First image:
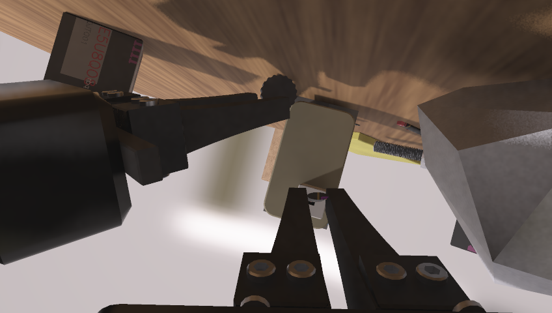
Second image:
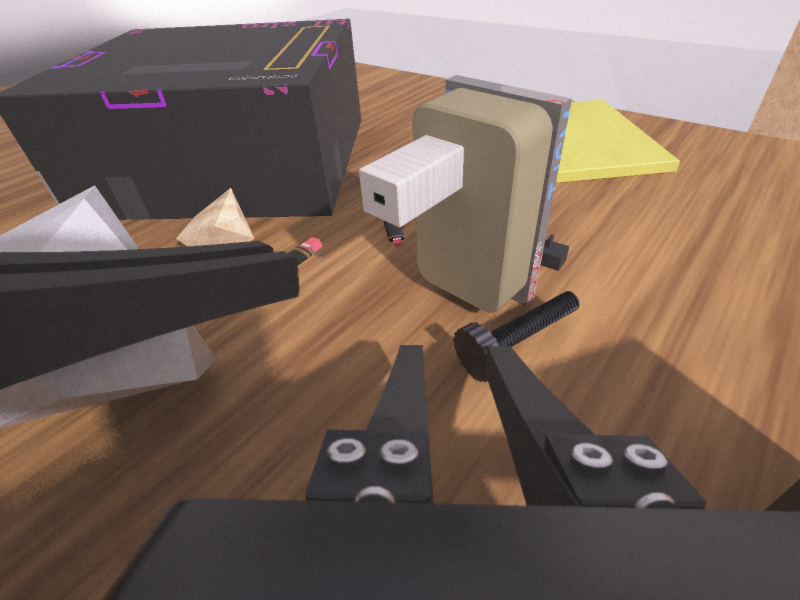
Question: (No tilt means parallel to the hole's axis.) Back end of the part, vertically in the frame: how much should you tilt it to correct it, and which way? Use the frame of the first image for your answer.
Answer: 6.5°, down
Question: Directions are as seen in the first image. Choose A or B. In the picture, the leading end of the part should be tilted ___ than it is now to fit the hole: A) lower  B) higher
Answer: B
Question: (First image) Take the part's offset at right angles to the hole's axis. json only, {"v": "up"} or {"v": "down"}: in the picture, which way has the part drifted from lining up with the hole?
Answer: {"v": "up"}
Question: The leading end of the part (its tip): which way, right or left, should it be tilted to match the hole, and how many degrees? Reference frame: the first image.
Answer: Right, 2.8°
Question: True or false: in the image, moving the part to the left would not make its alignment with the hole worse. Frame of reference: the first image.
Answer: True
